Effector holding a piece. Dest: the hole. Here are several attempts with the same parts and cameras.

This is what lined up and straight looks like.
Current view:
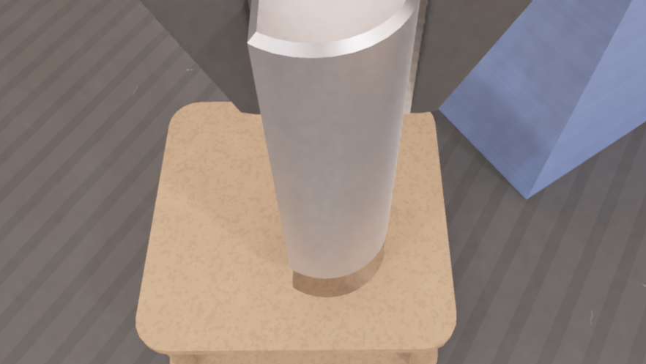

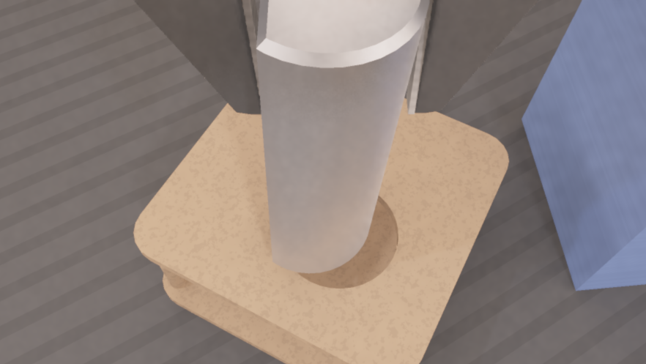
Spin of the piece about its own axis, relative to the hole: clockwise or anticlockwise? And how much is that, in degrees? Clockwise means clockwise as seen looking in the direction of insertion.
anticlockwise, 28 deg

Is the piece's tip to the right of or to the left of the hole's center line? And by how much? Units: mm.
left, 7.0 mm

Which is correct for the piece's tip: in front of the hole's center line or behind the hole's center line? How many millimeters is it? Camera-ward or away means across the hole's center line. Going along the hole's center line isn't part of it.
behind, 1.0 mm
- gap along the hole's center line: 4.6 mm

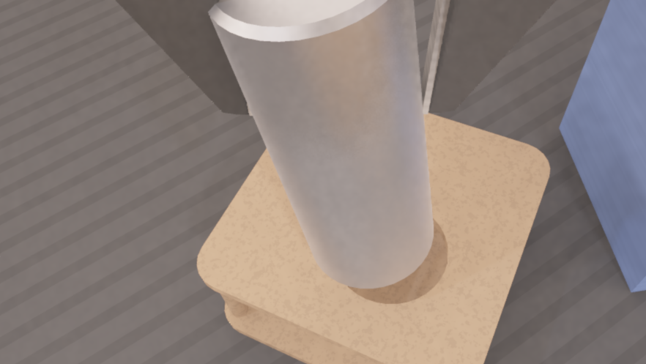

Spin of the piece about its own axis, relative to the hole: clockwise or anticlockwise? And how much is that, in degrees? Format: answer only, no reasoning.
clockwise, 5 deg

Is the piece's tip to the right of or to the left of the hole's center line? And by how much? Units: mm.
left, 4.4 mm

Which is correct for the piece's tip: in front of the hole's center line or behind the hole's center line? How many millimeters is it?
in front, 2.7 mm
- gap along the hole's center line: 12.9 mm

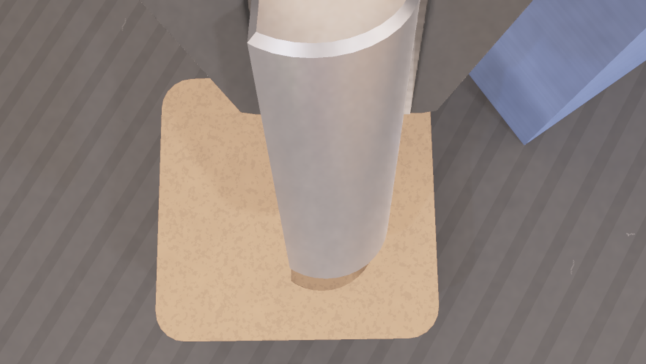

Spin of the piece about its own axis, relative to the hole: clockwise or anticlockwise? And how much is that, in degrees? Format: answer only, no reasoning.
0 deg

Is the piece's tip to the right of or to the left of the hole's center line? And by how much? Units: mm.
right, 2.6 mm

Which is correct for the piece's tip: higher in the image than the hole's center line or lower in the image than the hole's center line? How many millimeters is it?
higher, 0.9 mm

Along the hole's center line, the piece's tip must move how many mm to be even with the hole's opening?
Can't tell exactly when looking along the axis: probably 16 to 32 mm. A side view would help.

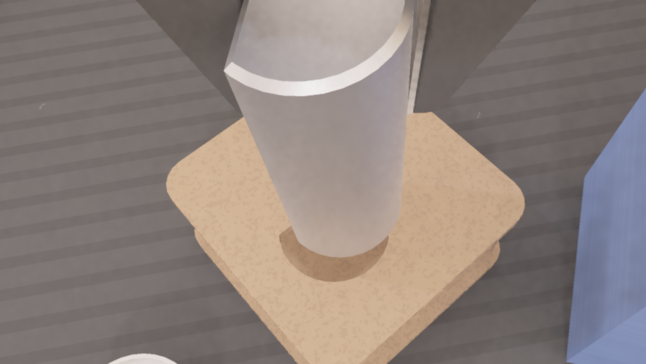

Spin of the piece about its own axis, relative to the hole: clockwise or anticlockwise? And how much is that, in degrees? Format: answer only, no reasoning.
anticlockwise, 39 deg

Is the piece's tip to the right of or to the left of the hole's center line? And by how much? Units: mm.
right, 2.3 mm

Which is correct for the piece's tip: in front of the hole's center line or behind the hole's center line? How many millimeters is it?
behind, 0.4 mm
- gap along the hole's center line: 14.7 mm

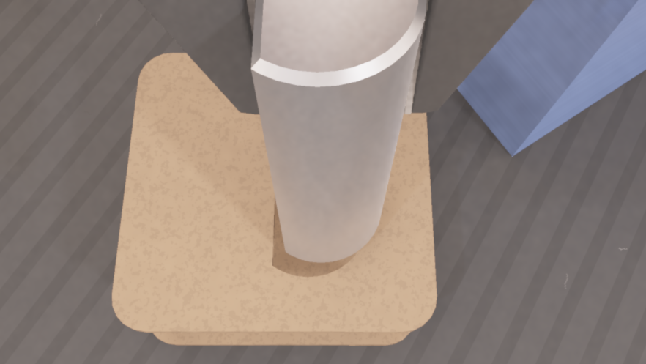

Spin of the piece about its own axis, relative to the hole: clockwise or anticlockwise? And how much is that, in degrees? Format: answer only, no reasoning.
0 deg

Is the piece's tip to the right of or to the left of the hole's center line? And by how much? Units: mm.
right, 3.0 mm

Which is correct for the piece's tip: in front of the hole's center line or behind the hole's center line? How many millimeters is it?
behind, 1.9 mm
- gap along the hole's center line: 2.7 mm

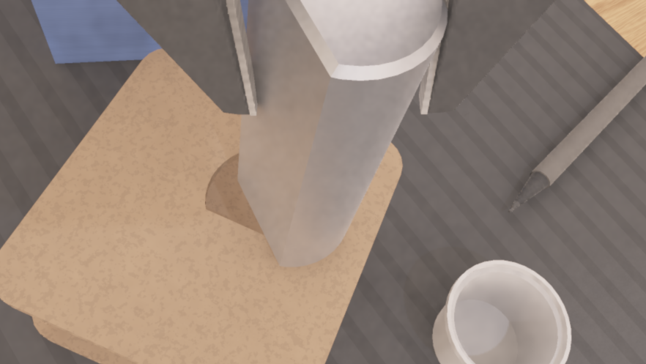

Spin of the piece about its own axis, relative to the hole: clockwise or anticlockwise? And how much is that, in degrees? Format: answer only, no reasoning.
clockwise, 41 deg

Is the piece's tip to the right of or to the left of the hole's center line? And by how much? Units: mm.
right, 5.4 mm

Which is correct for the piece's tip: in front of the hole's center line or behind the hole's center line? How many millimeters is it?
in front, 1.7 mm
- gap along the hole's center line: 0.1 mm
